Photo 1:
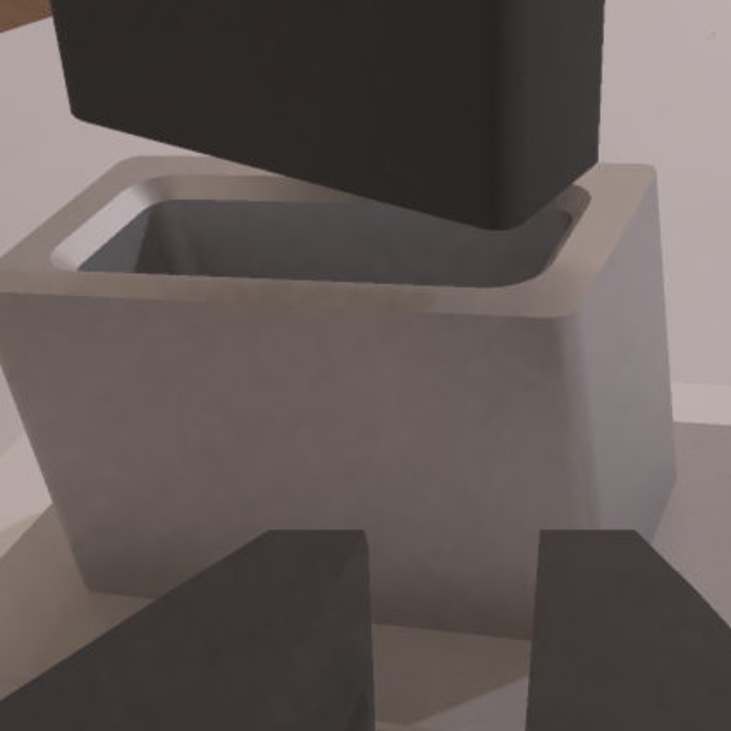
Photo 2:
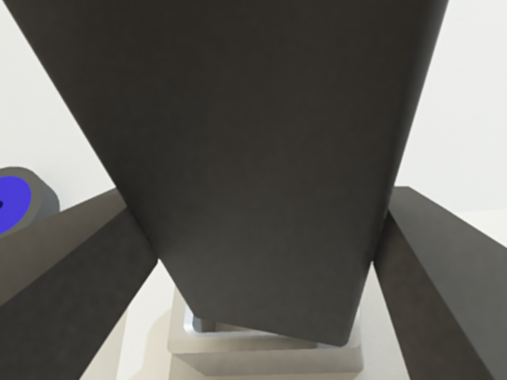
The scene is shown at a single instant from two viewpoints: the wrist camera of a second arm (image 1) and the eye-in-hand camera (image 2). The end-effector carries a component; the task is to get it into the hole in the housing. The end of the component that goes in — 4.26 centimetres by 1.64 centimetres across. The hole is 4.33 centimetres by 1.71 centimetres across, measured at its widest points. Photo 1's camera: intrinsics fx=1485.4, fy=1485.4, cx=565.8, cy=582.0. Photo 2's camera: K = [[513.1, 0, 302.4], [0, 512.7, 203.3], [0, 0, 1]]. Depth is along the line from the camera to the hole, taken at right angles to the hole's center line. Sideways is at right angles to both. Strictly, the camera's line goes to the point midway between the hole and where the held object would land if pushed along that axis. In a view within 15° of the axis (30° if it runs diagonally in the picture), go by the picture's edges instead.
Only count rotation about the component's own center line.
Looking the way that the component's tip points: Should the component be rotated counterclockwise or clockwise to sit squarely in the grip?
Counterclockwise
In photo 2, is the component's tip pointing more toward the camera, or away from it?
Away
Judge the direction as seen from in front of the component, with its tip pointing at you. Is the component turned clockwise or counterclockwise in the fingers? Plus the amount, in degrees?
11° counterclockwise
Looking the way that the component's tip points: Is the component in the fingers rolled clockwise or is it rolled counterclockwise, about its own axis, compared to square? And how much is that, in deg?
11° clockwise
